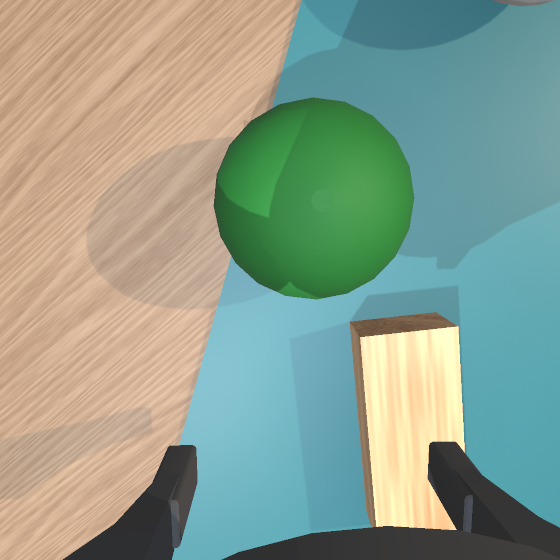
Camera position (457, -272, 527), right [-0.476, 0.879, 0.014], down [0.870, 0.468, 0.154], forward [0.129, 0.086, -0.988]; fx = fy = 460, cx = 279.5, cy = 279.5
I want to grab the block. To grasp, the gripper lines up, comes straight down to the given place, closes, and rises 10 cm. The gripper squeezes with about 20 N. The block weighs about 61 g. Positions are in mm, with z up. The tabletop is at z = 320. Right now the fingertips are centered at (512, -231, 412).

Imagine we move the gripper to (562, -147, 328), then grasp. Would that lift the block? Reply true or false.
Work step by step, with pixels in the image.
Open fingertips: (334, 528) and (463, 526)
Their height above the table: 8 mm
Way in: clear.
The fingers overlap it by 18 mm from their tips.
They only catch its edge, so the first finger pushes it aside.
Answer: false

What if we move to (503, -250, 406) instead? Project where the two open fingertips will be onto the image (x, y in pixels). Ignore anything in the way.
(153, 396) and (378, 393)

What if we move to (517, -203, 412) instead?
(280, 524) and (505, 520)

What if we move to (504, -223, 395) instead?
(240, 422) and (443, 419)

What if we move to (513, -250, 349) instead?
(178, 360) and (333, 358)
